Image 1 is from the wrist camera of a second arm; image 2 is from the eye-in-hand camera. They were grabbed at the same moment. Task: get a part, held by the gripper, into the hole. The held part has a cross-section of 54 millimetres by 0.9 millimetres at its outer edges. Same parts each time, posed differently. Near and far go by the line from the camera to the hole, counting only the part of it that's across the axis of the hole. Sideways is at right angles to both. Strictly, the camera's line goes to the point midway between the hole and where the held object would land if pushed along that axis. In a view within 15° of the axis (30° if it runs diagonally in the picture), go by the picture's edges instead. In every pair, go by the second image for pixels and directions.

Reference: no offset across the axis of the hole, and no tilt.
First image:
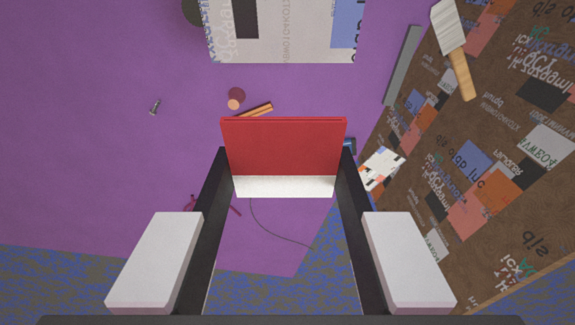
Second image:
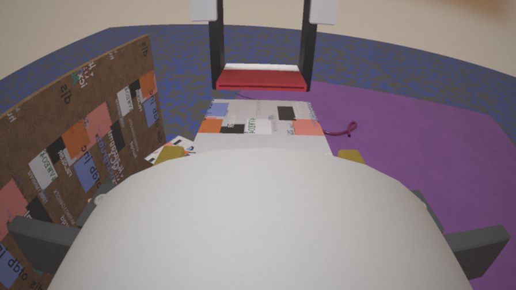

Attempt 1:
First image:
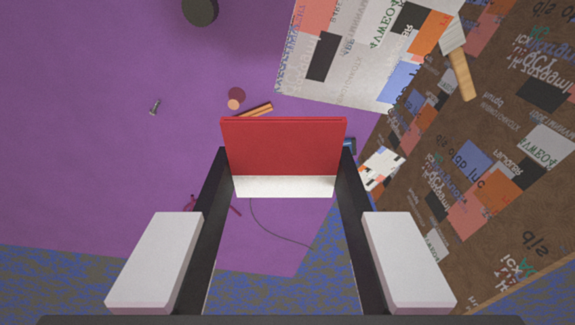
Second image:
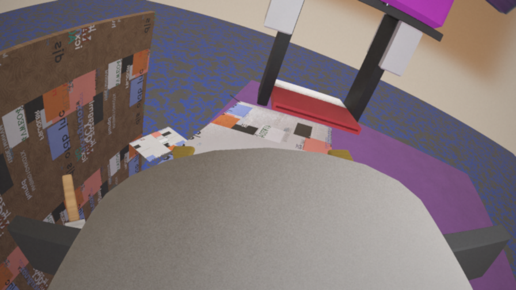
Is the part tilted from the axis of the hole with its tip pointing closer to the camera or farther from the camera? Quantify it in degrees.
farther, 11 degrees
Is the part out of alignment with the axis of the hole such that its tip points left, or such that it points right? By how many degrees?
right, 11 degrees
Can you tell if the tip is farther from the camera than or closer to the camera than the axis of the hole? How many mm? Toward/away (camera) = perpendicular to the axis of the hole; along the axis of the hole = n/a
closer, 13 mm
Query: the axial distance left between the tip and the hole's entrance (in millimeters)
8 mm

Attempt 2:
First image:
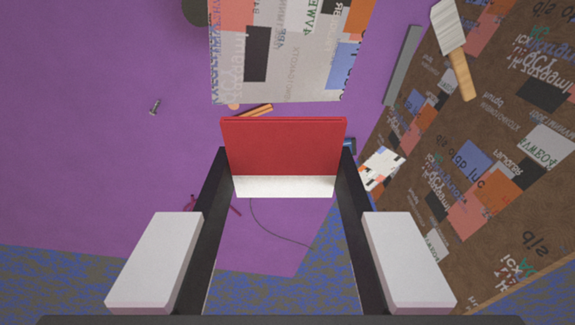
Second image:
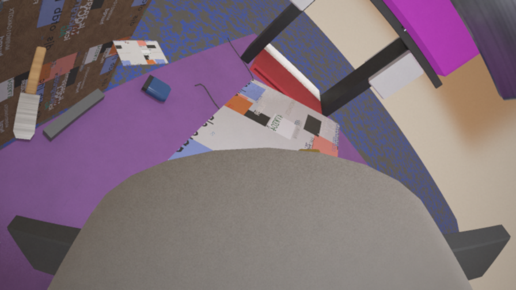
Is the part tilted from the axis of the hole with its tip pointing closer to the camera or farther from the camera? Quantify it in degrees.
farther, 6 degrees
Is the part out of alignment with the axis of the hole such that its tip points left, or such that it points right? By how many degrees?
right, 8 degrees
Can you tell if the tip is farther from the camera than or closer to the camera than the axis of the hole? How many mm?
closer, 5 mm
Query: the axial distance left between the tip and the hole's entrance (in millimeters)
13 mm

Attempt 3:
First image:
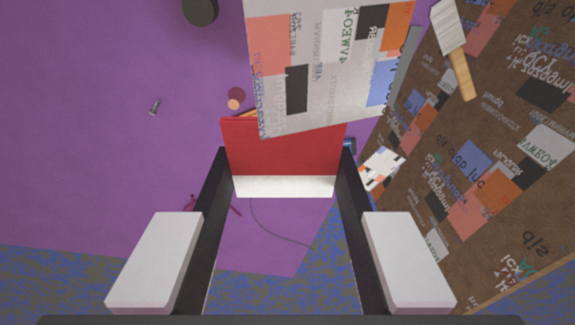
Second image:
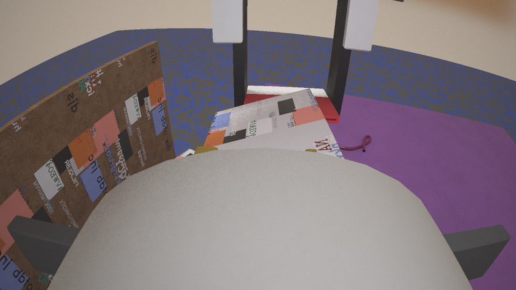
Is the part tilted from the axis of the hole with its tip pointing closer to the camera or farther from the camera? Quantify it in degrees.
closer, 1 degree
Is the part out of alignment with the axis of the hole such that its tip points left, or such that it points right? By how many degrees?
left, 1 degree
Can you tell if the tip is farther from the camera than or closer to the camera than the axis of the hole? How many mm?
closer, 14 mm
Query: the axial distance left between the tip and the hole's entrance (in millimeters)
5 mm
